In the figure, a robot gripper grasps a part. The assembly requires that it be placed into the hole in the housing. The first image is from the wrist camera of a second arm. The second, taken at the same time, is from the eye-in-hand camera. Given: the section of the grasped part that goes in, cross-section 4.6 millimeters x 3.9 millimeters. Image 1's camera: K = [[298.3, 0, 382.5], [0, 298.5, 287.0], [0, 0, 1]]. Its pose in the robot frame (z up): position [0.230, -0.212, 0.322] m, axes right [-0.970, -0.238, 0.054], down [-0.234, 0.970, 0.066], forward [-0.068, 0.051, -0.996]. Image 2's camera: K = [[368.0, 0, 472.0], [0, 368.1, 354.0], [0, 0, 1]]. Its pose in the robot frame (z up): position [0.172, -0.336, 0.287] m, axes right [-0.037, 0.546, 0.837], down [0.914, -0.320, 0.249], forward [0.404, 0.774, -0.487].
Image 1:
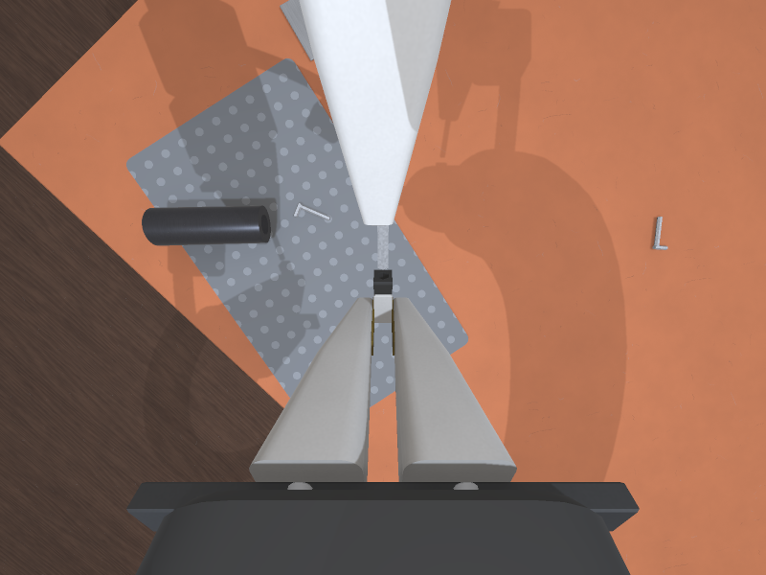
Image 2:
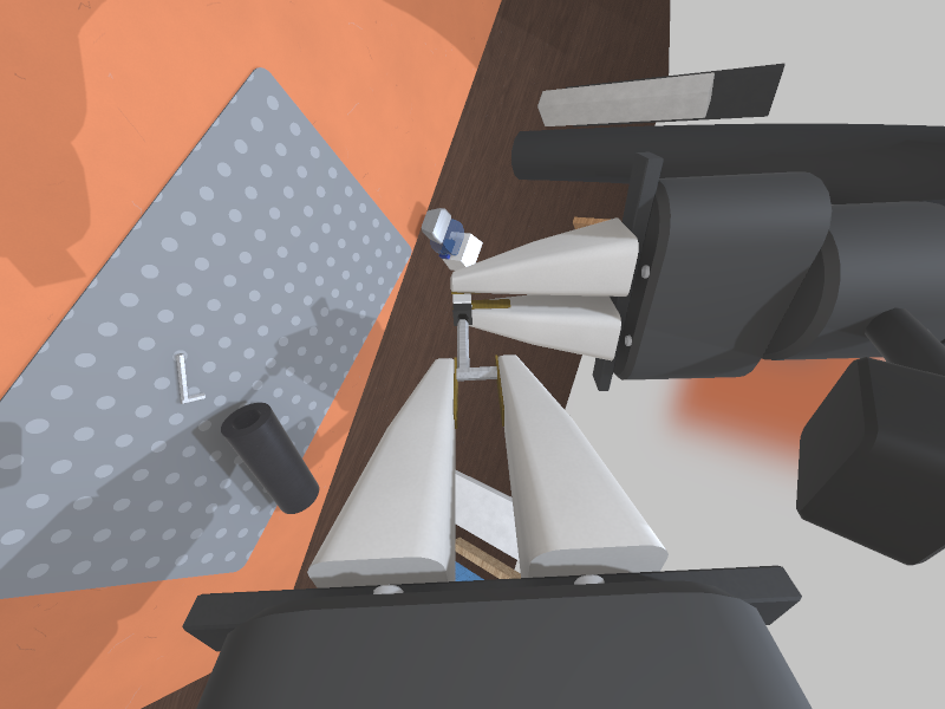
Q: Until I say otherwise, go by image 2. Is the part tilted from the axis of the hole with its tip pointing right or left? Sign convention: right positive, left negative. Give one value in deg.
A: 0

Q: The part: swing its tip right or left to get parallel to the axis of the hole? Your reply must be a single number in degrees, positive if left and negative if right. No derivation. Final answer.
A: 0

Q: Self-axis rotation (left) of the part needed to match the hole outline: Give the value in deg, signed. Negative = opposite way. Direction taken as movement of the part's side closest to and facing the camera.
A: 0
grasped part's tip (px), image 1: (383, 267)
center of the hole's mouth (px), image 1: (383, 275)
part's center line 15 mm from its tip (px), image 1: (383, 232)
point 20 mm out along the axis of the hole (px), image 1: (383, 230)
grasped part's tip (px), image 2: (462, 323)
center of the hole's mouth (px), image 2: (462, 318)
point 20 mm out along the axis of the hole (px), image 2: (463, 345)
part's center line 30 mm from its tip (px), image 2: (463, 367)
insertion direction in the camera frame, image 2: [-0.03, -0.60, 0.80]
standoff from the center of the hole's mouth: 4 mm
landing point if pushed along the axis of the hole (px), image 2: (462, 318)
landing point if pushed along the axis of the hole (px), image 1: (383, 275)
